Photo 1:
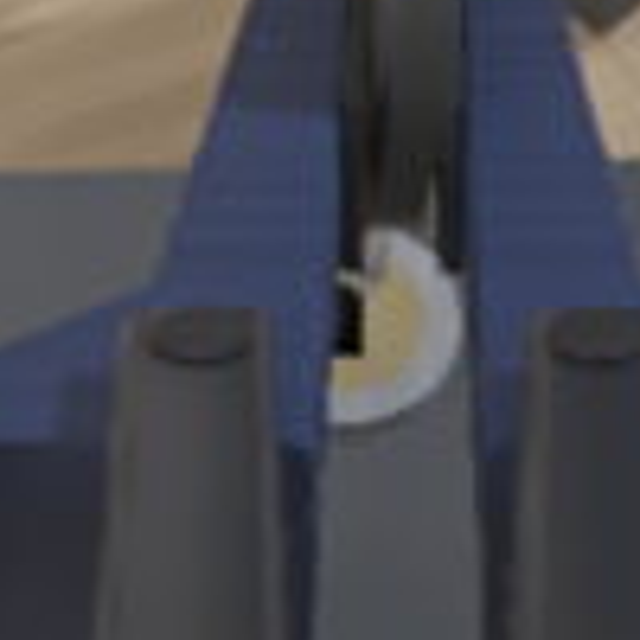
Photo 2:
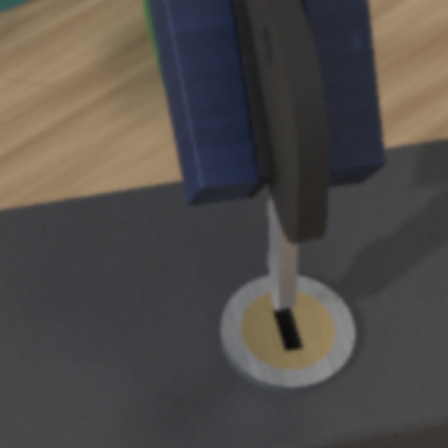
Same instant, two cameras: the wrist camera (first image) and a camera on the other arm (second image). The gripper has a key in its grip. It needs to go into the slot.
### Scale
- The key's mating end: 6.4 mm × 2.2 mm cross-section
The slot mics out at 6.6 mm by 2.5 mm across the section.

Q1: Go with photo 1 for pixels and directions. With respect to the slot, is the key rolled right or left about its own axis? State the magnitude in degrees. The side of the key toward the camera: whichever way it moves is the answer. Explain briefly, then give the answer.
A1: Across its leading end, its midline runs from (351, 277) to (380, 279)
Matched to the slot, that would run from (351, 278) to (380, 278)
So it's rolled about 2° left
Answer: 2° left
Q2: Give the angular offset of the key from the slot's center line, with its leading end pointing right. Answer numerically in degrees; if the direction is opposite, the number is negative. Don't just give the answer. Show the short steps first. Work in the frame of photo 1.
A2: Leading end at (366, 278)
30 mm back along its center line: (402, 41)
If it were straight, that would be at (365, 13)
The difference has a component of 36.5 px right
At about 14.64 px/mm, that's 36.5 / 14.64 = 2.5 mm
Its back end leans asin(2.5 / 30) = 5° that way, so its leading end points left
Answer: -5
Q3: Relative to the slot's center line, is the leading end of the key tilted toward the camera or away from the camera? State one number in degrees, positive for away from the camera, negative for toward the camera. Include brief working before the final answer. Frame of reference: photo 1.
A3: If it were straight, the key would be seen about 35° from end-on
It's seen about 31° from end-on
Its back end leans 35 - 31 = 4° toward the camera, so its leading end points away from the camera
Answer: 4
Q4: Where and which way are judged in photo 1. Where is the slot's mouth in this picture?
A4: (349, 319)
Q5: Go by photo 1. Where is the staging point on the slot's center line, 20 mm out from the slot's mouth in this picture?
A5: (347, 155)
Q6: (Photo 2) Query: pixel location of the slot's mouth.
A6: (287, 329)
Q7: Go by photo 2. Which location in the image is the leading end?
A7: (281, 302)
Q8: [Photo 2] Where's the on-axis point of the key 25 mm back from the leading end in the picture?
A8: (282, 169)
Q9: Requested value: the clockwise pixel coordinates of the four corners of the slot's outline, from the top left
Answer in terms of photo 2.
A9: (272, 310), (290, 306), (303, 348), (285, 352)
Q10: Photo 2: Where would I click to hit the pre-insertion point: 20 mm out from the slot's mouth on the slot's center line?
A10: (306, 238)
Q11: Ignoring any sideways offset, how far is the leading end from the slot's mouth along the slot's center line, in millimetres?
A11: 5.9 mm
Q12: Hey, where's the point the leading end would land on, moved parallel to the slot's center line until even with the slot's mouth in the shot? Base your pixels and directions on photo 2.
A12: (277, 327)
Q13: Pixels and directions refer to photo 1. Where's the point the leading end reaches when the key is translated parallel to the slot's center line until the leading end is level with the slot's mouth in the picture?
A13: (366, 324)
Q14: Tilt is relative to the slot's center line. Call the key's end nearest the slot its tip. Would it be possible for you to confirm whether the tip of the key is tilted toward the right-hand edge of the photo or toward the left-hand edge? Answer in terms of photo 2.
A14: It is tilted toward the right-hand edge.
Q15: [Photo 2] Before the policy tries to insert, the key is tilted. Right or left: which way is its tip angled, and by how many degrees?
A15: Right, 6 degrees
